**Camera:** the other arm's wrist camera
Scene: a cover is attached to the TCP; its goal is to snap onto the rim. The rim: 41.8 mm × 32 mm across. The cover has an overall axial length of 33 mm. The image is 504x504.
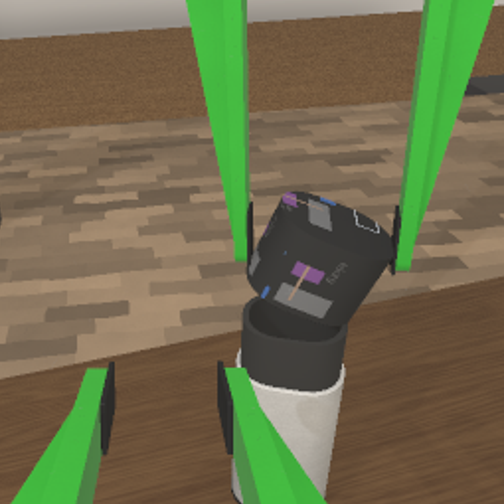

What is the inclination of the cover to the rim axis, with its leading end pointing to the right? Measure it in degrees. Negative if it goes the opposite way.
-21
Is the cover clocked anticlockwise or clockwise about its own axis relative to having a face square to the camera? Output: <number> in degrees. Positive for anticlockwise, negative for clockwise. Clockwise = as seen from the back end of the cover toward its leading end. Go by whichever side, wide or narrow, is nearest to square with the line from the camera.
18
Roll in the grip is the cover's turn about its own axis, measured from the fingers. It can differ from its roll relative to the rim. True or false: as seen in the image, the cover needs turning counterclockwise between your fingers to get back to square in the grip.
False
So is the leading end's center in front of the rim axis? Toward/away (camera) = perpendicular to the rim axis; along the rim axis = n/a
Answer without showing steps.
No
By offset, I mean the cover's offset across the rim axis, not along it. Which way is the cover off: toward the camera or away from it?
Away from the camera, 4.9 mm.
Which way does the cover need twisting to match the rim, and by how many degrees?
Clockwise, 4°
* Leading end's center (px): (298, 289)
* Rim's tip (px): (294, 317)
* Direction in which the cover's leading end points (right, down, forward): [-0.30, 0.78, 0.55]
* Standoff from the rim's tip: 10.4 mm
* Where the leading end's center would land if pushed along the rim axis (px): (296, 310)
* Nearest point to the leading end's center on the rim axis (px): (296, 296)
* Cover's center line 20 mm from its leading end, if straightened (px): (302, 247)
